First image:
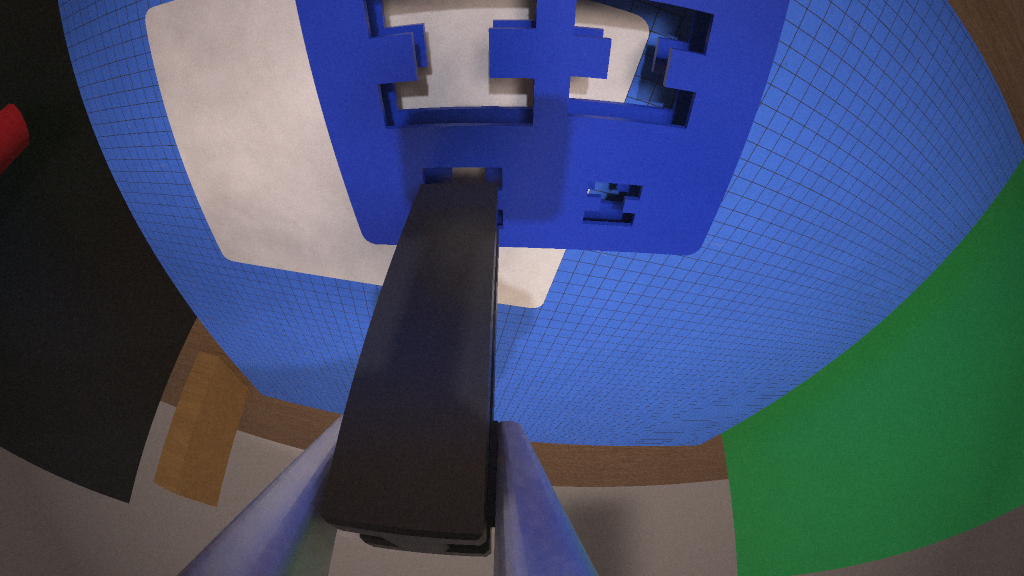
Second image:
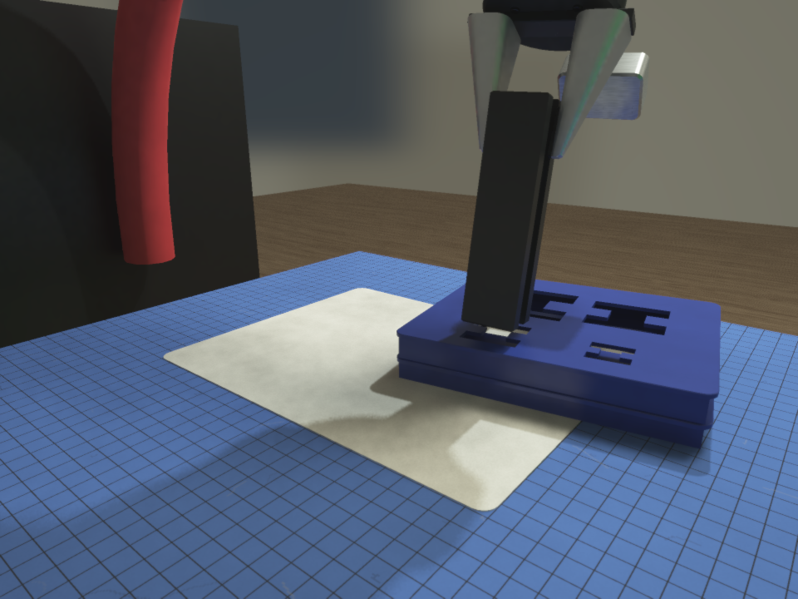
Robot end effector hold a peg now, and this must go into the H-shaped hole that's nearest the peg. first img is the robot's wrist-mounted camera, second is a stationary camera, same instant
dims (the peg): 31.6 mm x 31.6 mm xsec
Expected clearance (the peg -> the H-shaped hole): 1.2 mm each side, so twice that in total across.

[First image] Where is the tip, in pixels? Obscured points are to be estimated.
(461, 214)
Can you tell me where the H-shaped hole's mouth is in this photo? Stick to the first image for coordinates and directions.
(464, 199)
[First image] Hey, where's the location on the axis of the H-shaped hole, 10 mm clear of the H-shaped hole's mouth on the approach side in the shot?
(461, 214)
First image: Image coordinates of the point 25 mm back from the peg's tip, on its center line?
(455, 249)
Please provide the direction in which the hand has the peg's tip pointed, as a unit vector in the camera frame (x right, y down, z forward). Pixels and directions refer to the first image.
[0.00, -0.69, 0.73]
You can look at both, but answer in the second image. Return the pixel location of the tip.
(495, 321)
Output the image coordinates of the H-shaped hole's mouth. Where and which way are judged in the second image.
(496, 332)
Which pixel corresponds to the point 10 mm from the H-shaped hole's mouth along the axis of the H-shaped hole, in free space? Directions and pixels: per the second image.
(497, 316)
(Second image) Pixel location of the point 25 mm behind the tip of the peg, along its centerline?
(501, 280)
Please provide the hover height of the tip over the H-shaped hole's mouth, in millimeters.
7
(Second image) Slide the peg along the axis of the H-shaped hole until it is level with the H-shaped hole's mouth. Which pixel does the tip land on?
(494, 333)
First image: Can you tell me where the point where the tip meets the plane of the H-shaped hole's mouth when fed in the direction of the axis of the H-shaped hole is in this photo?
(464, 203)
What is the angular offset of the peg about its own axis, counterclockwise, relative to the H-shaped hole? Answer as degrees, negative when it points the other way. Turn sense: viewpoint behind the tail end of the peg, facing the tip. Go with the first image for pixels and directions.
0
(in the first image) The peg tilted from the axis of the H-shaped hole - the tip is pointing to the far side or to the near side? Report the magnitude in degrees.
8° to the far side
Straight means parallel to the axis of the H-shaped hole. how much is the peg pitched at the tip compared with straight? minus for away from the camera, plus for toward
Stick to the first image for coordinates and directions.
-8°
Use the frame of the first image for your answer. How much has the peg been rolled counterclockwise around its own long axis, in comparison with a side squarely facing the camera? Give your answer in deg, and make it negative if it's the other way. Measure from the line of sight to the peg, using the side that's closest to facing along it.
13
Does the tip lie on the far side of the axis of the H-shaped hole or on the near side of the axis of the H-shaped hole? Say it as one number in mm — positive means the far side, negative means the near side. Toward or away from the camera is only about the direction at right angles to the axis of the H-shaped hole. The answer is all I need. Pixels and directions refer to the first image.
2
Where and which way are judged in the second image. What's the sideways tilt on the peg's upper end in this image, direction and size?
Right, 5°
